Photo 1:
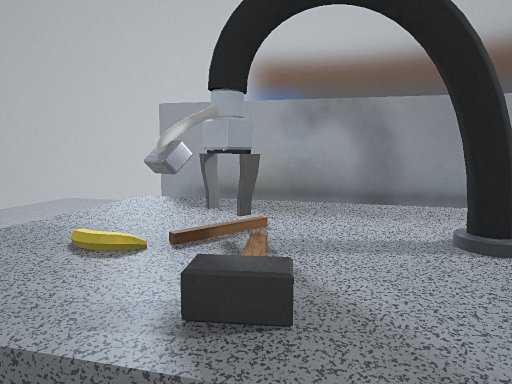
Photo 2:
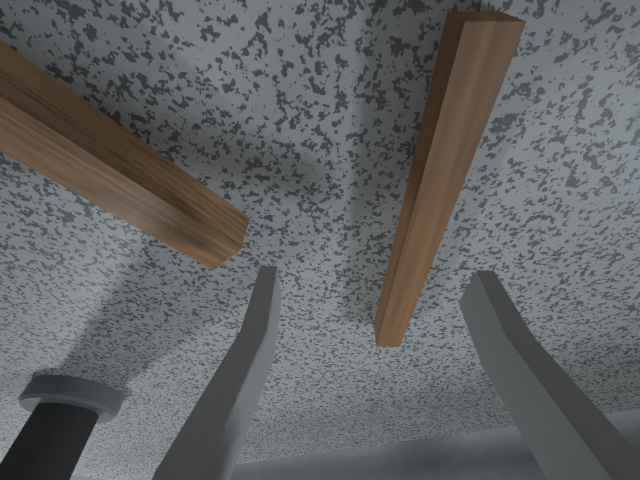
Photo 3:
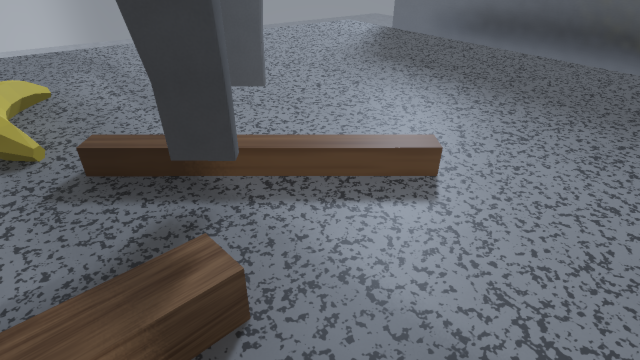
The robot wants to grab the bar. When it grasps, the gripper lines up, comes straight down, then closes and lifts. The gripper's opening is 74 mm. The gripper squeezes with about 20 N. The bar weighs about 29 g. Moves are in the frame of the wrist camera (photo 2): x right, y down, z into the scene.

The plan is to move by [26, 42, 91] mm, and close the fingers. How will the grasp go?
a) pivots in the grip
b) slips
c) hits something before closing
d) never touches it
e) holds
e

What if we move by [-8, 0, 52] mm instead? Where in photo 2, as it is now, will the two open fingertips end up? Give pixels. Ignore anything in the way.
[278, 270] and [409, 273]

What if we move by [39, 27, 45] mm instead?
[362, 321] and [498, 324]
